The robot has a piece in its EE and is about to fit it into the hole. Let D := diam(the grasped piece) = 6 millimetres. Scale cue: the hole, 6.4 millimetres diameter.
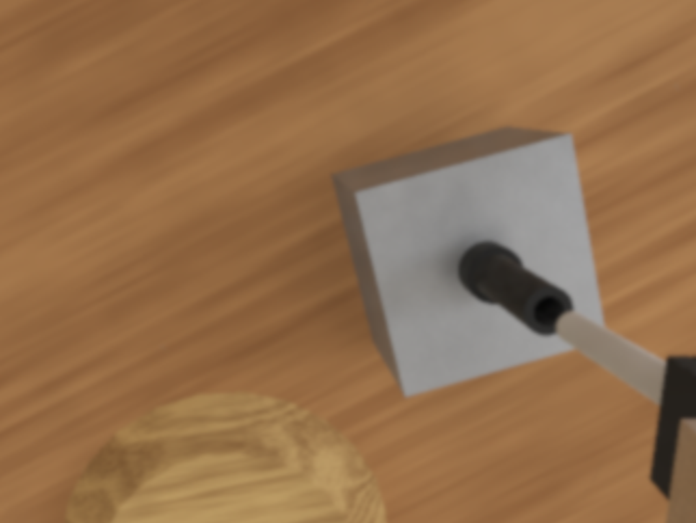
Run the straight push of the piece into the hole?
Yes. It's lined up and straight, so guide it straight in.
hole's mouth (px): (548, 311)
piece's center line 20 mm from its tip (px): (625, 360)
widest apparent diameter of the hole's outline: 32 px
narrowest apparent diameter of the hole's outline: 29 px
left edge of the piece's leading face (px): (556, 327)
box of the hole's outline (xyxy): [533, 296, 564, 326]
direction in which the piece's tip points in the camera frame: [-0.11, -0.20, 0.97]
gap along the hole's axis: 10 mm
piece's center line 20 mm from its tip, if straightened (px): (624, 362)
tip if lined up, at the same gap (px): (571, 326)
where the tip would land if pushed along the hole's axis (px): (549, 311)
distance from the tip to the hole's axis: 0 mm
